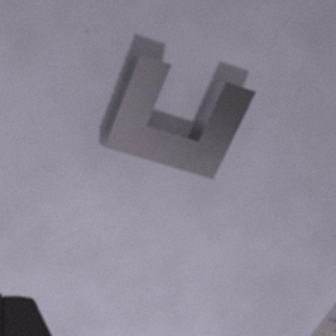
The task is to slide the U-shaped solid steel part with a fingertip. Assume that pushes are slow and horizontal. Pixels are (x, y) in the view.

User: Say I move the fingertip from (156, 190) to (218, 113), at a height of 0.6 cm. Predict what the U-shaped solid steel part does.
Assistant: It slides, and turns counterclockwise by about 45° (seen from above).

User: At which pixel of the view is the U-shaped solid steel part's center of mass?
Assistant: (170, 125)
